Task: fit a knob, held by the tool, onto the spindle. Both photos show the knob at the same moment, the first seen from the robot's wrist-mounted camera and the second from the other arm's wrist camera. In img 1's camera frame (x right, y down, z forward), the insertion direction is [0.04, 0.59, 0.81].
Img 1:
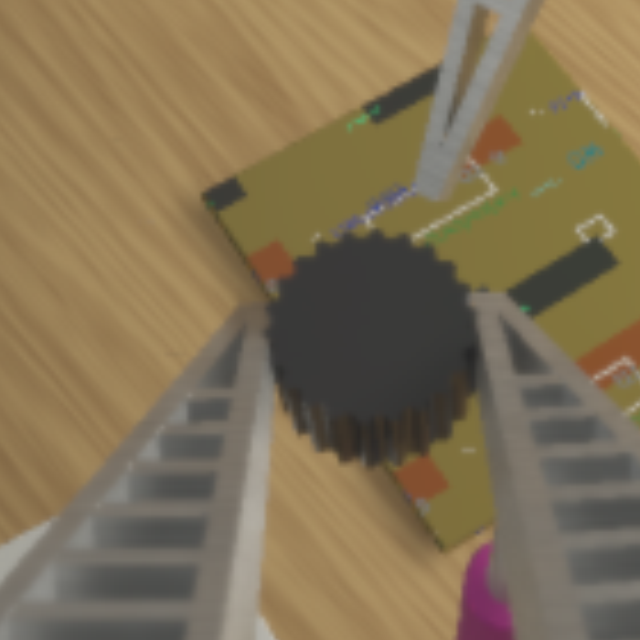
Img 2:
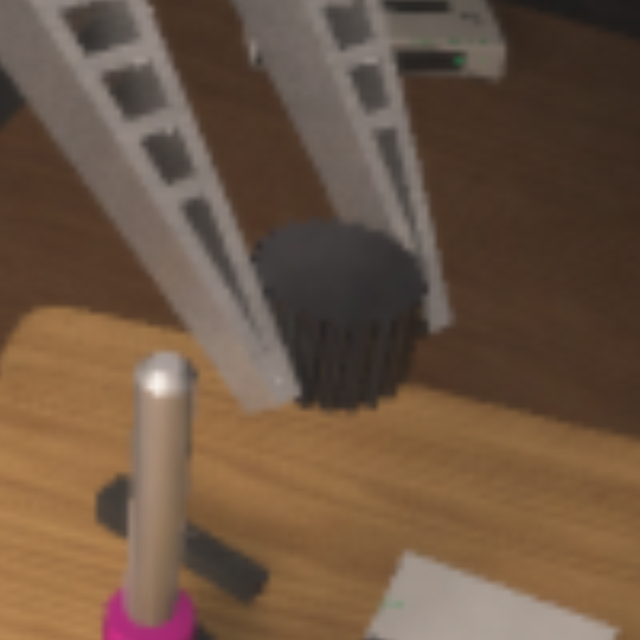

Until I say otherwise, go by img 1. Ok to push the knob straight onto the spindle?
No. Shift the knob 20.1 mm to the right and 8.2 mm toward the viewer. Then push it straight on.
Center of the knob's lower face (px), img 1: (376,375)
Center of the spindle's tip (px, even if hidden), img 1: (543,454)
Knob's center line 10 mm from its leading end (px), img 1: (372,341)
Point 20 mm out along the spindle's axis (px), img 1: (558,388)
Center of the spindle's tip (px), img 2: (166,363)
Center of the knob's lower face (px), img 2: (325,356)
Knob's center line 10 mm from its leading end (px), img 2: (335,298)
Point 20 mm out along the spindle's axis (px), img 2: (174,244)
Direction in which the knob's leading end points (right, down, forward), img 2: [-0.02, 0.72, 0.69]
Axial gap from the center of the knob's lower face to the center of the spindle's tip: 0.5 mm
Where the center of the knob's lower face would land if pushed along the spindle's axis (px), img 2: (324,359)
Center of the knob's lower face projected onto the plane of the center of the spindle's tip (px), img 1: (376,376)
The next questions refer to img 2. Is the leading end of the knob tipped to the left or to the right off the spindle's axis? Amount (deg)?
0.9° left
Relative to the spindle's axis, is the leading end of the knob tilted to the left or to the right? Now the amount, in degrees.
0.9° left
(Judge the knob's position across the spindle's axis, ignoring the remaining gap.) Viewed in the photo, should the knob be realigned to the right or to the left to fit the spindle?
Left
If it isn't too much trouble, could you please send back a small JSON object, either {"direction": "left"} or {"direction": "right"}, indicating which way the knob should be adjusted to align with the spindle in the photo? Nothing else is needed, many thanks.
{"direction": "left"}
